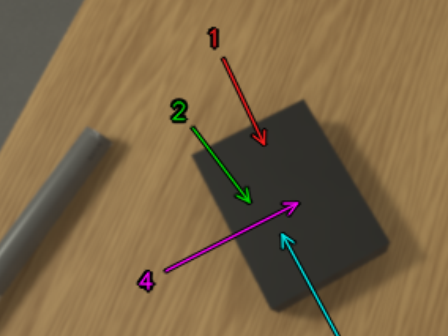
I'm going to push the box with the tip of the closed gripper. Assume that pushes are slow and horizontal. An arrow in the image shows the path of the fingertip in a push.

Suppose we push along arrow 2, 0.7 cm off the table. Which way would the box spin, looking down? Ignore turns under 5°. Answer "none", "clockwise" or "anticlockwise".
anticlockwise
